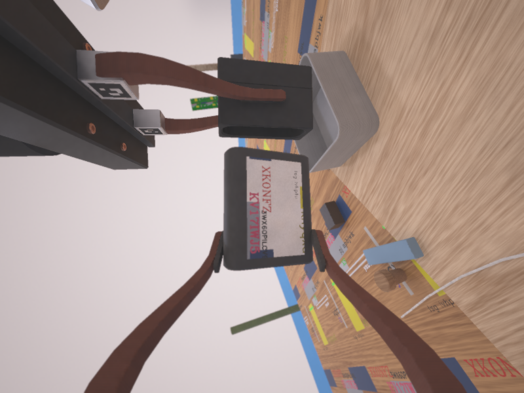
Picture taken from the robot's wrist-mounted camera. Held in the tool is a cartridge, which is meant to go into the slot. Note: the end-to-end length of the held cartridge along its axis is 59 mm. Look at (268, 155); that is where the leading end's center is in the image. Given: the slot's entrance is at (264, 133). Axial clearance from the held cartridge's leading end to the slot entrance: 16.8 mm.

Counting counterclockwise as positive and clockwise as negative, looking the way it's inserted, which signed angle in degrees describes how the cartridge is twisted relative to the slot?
-13°
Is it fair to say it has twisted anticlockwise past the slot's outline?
No
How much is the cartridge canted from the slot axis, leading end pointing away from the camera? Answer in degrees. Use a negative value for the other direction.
6
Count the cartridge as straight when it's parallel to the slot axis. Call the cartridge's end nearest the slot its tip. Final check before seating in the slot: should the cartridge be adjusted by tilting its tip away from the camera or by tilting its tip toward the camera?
It should be adjusted by tilting its tip 6° toward the camera.
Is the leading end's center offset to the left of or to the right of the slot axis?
Right
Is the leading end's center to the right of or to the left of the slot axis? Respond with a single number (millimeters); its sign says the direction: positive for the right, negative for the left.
2.1
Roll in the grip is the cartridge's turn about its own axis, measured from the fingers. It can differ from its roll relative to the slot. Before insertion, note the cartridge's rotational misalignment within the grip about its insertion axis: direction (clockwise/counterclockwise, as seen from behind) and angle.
Clockwise, 25°
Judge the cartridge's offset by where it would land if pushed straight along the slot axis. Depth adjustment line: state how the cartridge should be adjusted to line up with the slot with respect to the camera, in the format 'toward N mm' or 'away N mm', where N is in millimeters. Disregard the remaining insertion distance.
away 14.2 mm
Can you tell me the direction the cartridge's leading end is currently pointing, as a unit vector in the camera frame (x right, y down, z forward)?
[-0.02, -0.99, 0.13]
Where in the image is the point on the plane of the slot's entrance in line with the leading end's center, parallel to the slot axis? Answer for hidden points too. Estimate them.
(267, 125)
